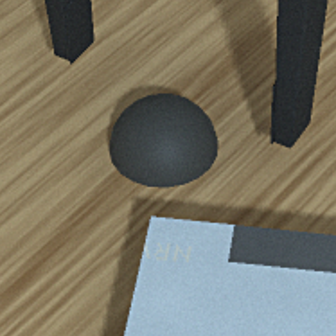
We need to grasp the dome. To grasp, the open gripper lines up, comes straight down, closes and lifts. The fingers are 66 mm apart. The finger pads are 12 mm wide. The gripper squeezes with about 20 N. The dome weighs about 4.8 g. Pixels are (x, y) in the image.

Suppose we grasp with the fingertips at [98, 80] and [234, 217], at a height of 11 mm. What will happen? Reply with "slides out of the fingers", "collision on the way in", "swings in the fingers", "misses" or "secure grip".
slides out of the fingers
